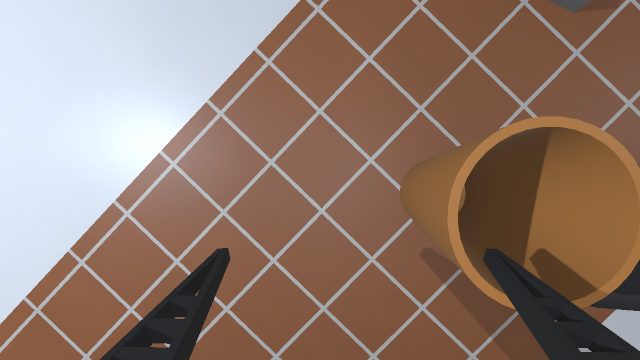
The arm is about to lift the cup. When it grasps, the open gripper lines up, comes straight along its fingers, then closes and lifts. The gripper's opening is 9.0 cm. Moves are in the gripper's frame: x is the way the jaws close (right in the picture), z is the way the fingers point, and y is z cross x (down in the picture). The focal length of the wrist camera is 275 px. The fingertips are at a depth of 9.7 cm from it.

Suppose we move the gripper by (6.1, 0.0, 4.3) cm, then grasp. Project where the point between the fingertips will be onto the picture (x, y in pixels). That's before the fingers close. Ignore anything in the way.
(472, 193)

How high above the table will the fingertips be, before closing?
5.9 cm

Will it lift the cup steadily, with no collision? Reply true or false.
true

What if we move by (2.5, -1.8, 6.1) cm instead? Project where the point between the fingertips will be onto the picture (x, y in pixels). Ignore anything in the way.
(394, 146)

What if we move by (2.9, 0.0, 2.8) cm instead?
(415, 210)

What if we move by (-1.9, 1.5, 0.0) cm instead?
(302, 285)

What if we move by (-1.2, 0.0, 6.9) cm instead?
(322, 171)

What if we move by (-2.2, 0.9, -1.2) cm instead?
(290, 299)

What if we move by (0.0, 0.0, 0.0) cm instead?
(356, 254)

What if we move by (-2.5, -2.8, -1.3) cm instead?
(272, 207)

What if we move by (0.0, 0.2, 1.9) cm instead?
(350, 225)
